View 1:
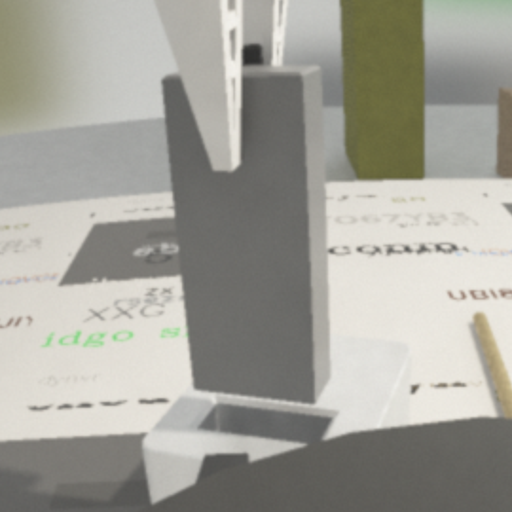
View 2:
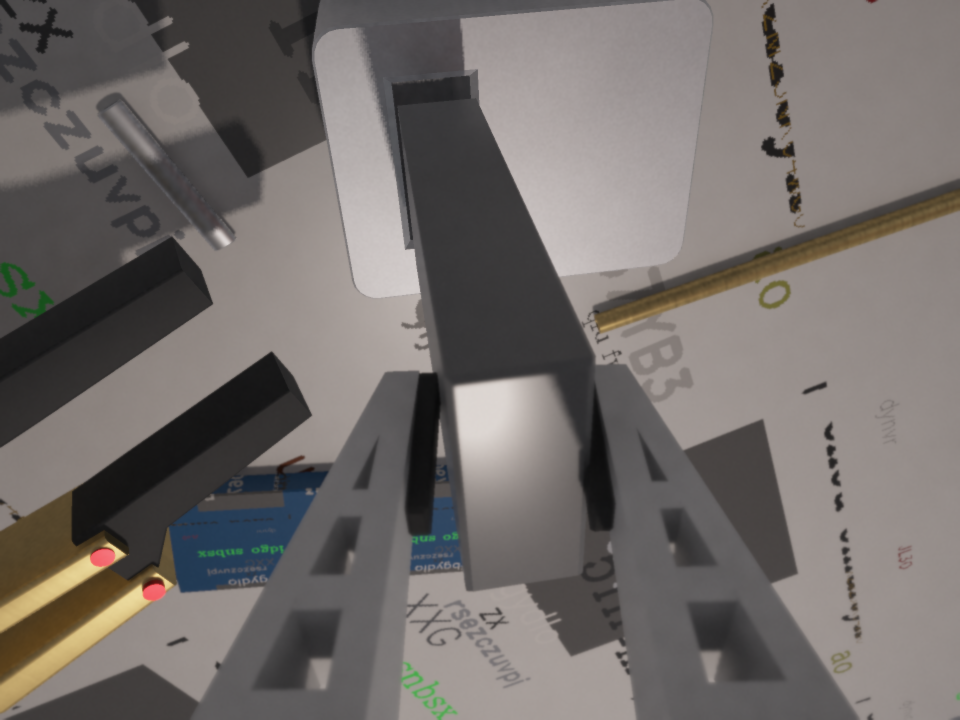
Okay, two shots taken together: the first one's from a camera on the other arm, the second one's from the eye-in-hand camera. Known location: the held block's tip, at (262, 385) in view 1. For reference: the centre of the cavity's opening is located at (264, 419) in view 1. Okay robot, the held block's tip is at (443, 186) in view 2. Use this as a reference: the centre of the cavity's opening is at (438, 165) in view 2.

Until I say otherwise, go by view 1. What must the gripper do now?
It's lined up and straight, so guide it straight in.
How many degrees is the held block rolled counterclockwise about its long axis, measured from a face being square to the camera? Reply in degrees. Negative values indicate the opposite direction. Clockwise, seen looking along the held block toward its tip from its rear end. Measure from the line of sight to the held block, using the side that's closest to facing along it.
-21
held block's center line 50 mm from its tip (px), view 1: (249, 195)
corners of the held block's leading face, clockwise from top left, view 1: (216, 368), (327, 381), (313, 404), (197, 390)
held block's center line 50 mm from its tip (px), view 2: (482, 332)
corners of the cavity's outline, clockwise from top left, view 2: (391, 84), (470, 77), (479, 235), (410, 243)
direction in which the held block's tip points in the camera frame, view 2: [-0.15, -0.59, 0.79]
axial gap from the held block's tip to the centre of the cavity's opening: 9.9 mm
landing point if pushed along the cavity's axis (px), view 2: (438, 166)
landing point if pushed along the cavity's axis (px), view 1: (264, 419)
